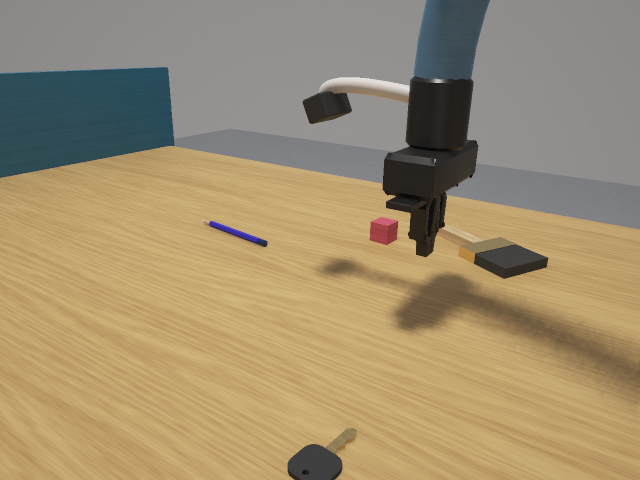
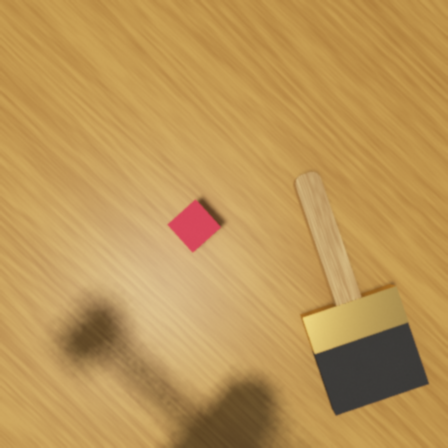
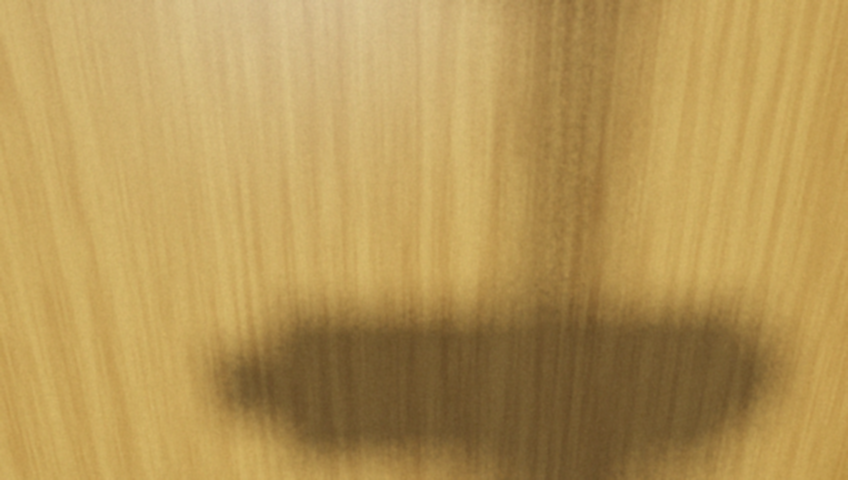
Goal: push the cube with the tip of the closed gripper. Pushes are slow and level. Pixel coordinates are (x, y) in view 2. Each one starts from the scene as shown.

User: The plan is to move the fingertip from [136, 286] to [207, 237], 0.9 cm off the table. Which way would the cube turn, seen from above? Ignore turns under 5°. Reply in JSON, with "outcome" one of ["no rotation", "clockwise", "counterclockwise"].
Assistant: {"outcome": "counterclockwise"}

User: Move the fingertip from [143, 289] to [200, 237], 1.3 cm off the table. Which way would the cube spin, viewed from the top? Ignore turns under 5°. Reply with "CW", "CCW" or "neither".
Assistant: CCW
